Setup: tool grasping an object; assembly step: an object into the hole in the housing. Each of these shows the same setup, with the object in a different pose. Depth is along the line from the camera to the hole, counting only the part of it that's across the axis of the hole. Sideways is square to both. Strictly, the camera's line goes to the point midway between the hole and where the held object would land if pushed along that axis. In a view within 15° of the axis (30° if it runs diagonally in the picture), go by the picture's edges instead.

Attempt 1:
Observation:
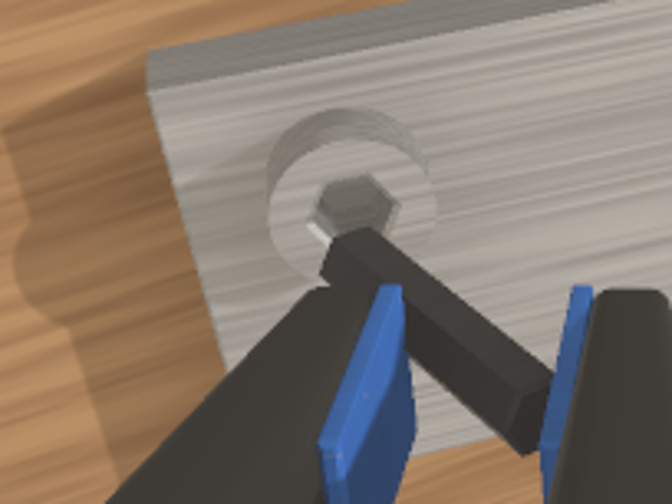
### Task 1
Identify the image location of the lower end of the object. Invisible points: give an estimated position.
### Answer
[353, 259]
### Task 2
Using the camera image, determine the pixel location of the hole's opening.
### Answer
[353, 215]
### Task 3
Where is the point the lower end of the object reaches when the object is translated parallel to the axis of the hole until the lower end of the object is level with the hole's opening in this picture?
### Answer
[342, 202]
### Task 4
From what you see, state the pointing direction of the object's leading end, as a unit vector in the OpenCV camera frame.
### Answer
[-0.61, -0.35, 0.71]
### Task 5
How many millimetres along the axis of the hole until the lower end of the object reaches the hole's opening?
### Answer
12 mm

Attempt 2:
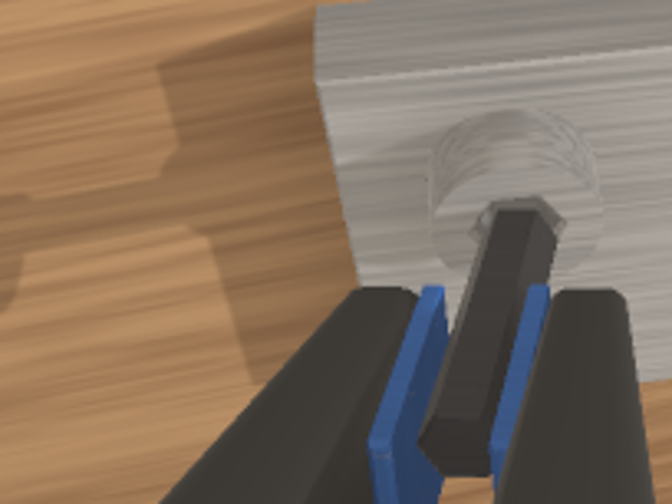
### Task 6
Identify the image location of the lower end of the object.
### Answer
[520, 236]
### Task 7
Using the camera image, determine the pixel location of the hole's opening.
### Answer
[518, 229]
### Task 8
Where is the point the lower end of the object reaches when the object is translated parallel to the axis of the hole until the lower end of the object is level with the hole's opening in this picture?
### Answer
[519, 227]
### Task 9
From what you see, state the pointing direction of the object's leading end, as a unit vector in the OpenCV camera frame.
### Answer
[0.02, -0.47, 0.88]
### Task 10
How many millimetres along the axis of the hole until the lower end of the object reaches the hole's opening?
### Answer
1 mm

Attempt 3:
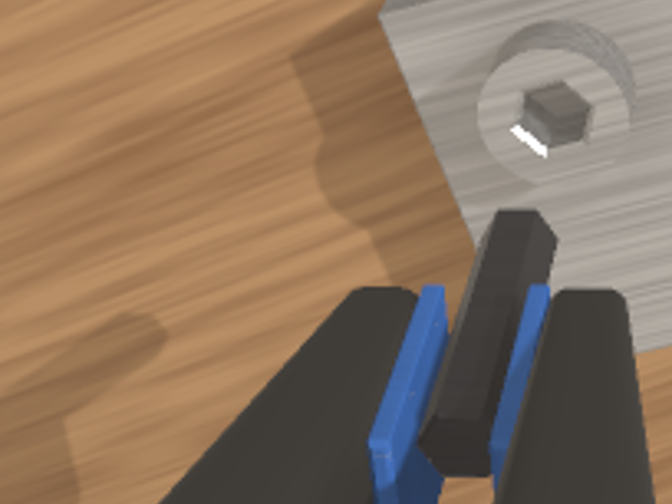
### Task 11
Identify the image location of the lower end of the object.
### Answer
[520, 236]
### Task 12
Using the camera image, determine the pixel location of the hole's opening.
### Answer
[553, 118]
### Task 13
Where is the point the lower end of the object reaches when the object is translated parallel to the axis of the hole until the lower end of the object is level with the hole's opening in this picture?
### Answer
[552, 119]
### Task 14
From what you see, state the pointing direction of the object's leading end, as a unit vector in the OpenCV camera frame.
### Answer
[0.02, -0.47, 0.88]
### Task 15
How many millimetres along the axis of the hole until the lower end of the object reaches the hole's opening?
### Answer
27 mm

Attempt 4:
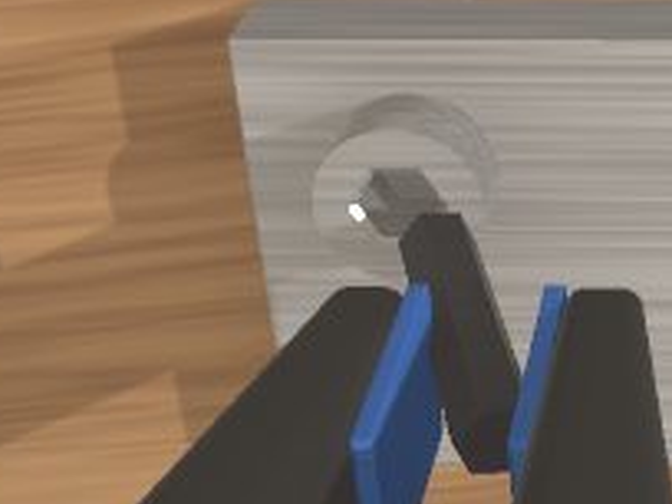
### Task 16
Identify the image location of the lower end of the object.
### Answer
[436, 240]
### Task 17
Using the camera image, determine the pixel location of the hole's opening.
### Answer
[398, 207]
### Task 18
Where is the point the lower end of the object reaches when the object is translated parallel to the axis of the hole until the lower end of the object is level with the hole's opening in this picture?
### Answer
[440, 228]
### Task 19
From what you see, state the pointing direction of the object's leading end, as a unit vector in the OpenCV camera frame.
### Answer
[-0.30, -0.45, 0.84]
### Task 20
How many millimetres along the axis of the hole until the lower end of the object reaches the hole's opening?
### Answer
2 mm

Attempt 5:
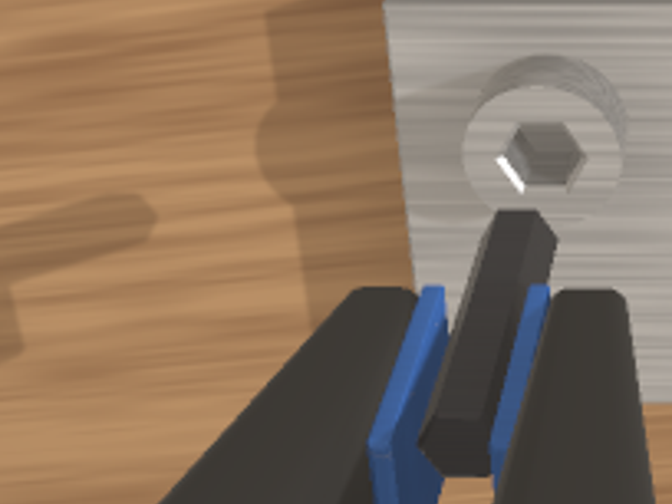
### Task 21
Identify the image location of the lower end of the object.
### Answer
[520, 236]
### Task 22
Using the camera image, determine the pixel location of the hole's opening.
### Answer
[541, 158]
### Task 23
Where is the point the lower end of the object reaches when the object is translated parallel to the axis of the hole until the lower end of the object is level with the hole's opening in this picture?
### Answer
[541, 158]
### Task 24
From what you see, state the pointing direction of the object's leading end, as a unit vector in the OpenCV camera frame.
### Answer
[0.02, -0.47, 0.88]
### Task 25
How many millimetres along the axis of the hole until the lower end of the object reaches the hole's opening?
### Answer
17 mm

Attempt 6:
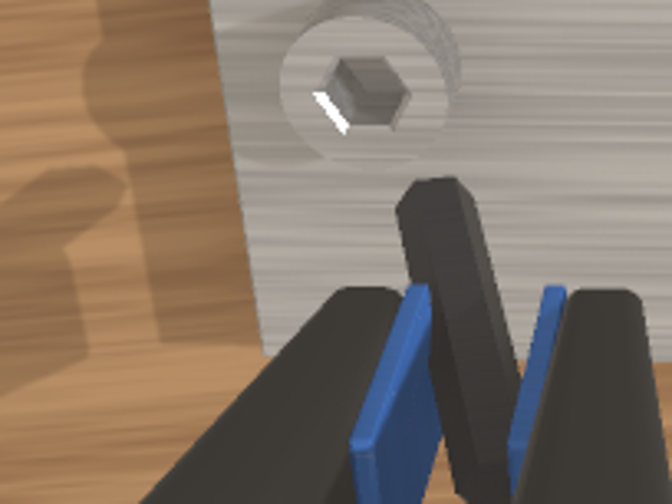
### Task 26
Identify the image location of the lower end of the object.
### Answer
[434, 199]
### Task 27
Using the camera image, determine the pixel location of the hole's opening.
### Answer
[363, 94]
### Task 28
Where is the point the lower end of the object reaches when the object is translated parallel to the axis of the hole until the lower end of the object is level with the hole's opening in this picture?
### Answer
[457, 138]
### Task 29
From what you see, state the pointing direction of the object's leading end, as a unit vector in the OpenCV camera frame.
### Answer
[-0.29, -0.68, 0.67]
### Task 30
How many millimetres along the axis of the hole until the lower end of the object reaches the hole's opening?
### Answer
13 mm

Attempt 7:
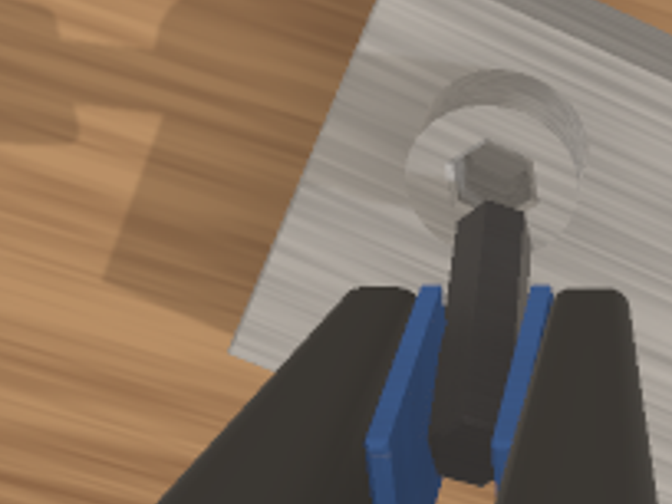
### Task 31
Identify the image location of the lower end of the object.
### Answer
[494, 230]
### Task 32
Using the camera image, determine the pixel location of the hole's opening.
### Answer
[491, 183]
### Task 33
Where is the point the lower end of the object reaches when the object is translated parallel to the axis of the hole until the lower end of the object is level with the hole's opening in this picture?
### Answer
[498, 217]
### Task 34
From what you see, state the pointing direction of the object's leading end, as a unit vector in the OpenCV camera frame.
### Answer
[-0.07, -0.50, 0.86]
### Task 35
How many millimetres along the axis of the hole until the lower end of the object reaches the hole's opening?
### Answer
3 mm

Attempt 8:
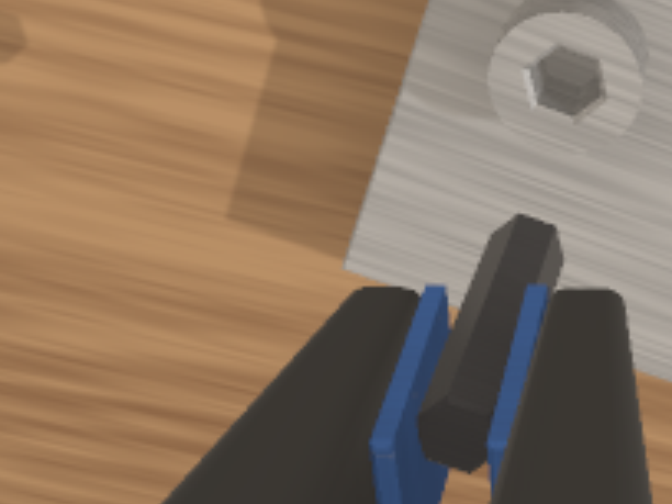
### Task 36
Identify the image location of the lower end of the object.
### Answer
[528, 245]
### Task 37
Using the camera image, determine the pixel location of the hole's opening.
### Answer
[565, 84]
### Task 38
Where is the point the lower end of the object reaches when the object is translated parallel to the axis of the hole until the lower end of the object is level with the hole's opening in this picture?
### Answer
[560, 135]
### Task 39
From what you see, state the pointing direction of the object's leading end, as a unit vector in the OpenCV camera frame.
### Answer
[0.05, -0.42, 0.91]
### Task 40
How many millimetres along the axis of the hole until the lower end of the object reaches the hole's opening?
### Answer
25 mm
